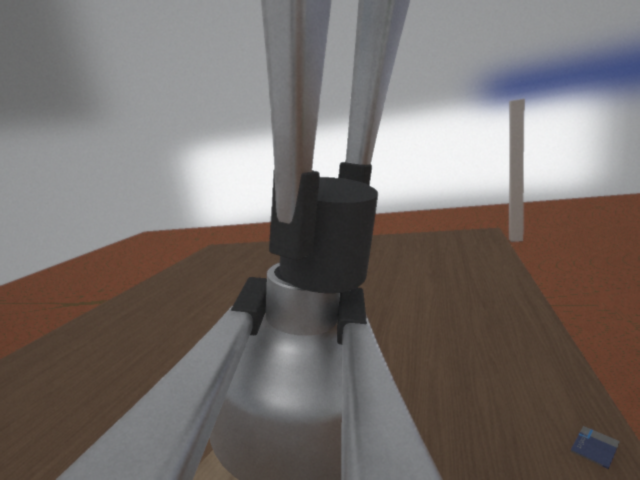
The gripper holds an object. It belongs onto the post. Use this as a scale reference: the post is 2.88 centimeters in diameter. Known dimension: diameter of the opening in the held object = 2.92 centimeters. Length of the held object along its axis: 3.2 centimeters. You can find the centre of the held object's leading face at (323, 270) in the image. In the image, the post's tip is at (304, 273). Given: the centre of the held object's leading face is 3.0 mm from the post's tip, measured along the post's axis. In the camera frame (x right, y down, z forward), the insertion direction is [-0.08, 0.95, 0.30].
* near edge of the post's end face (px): (302, 288)
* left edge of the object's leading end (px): (279, 267)
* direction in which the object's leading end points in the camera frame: [-0.08, 0.91, 0.40]
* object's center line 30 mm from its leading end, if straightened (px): (330, 190)
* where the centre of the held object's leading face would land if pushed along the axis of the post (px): (322, 278)
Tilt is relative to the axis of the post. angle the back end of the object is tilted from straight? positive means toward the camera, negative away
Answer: +6°
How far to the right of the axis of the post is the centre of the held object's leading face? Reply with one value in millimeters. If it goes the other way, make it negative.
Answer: 6.8
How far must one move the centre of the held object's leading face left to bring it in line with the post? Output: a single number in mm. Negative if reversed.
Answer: 6.8
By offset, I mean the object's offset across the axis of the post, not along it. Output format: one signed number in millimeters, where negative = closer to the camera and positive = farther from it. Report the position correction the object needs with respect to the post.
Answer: 3.5
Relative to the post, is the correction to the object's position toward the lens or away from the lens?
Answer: Away from the lens
